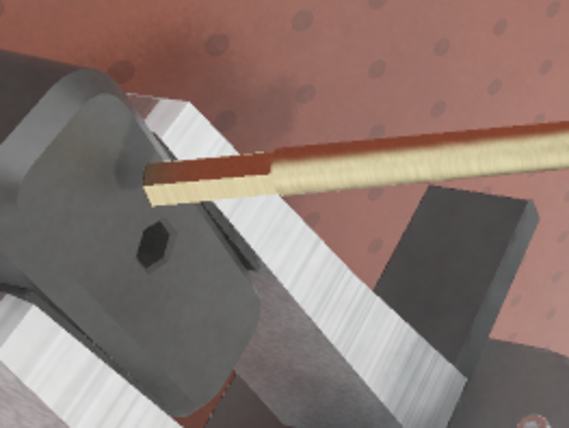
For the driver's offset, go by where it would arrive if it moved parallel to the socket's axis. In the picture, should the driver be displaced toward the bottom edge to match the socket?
Yes
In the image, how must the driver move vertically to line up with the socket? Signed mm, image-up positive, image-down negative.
-5 mm
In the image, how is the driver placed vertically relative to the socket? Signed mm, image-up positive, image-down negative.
+5 mm
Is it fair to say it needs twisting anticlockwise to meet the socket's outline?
Yes
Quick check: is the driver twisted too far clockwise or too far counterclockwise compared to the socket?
clockwise
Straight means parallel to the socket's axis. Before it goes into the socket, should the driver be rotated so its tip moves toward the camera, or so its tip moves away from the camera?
It should be rotated so its tip moves away from the camera.
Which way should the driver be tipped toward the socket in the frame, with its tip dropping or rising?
rising
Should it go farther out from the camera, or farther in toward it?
Farther out from the camera, 6 mm.
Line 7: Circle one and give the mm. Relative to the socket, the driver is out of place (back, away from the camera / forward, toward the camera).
Forward, toward the camera, 6 mm
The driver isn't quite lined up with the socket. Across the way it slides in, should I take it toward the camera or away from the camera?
away
